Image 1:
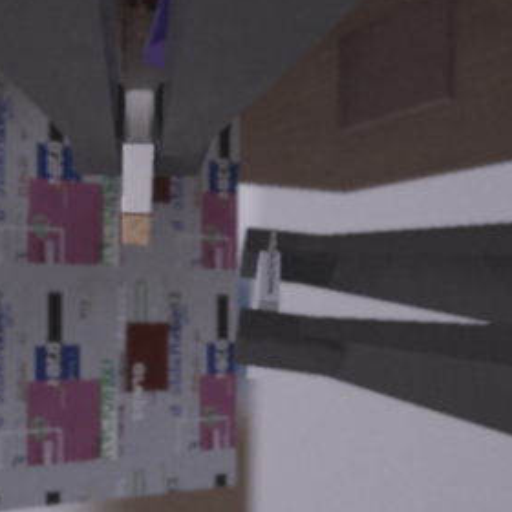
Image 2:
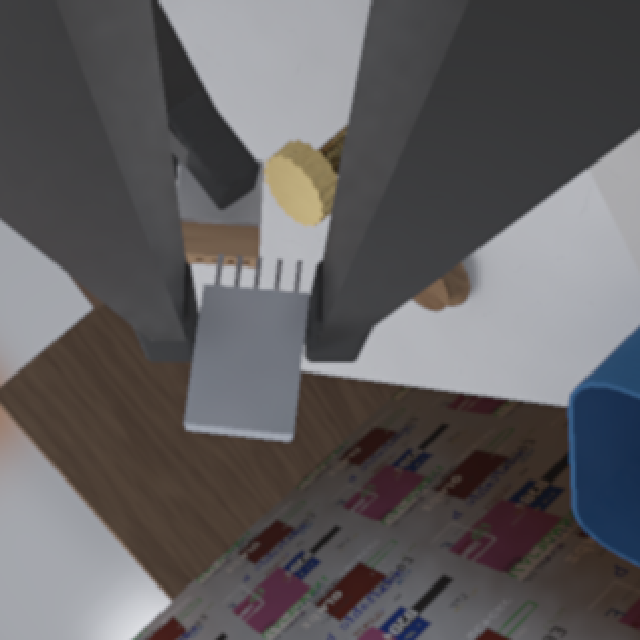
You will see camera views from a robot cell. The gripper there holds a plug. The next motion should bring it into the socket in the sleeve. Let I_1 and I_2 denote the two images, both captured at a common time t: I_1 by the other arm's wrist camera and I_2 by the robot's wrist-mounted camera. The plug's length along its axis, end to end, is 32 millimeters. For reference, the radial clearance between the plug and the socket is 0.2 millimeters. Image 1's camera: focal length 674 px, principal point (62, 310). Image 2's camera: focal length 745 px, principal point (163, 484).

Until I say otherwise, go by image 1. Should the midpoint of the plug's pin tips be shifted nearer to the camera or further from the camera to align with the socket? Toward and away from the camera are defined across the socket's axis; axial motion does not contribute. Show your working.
Image 1: leading end at (273, 251), socket at (136, 216)
Image 2: leading end at (260, 258), socket at (215, 261)
Let g be the gap along the axis, d the offset away from image 1's camera, and s the offset to the right in image 1
s ≈ 30.2 mm
In image 1 it looks 7.3 mm out along the axis: 0.8 g - 0.59 d + 0.08 s = 7.3
In image 2 it looks 7.9 mm across the axis (right is positive): 1.0 d - 0.06 s = 7.9
Solving: g = 13.3 mm, d = 9.7 mm
Final answer: Nearer
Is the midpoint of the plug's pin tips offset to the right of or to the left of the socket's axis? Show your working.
Leading end at (273, 251), socket at (136, 216)
Gap along the axis ≈ 13.5 mm
Pushed straight in, it lands at (284, 202)
Its miss has a component of 145.0 px to the right
Scale that way ≈ 4.81 px/mm
Offset = 145.0 / 4.81 = 30.1 mm
Final answer: Right
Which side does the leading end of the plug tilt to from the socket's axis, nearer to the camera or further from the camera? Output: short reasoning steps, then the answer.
Leading end at (273, 251)
10 mm back along its center line: (268, 286)
If it were straight, that would be at (266, 283)
The difference has a component of 2.1 px nearer to the camera
At about 2.81 px/mm, that's 2.1 / 2.81 = 0.7 mm
Its rear end leans asin(0.7 / 10) = 4° that way, so its leading end points further from the camera
Final answer: Further
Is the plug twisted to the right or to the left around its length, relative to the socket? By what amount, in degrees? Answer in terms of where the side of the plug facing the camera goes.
Left, 8°
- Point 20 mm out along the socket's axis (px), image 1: (134, 286)
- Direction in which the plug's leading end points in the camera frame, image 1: [-0.07, -0.76, -0.64]
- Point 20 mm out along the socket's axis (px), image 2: (210, 347)
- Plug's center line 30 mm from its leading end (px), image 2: (239, 420)
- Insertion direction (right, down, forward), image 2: [0.06, -0.99, 0.14]
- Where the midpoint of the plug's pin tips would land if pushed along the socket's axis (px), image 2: (263, 188)
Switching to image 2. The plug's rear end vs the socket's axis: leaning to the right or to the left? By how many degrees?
Left, 4°
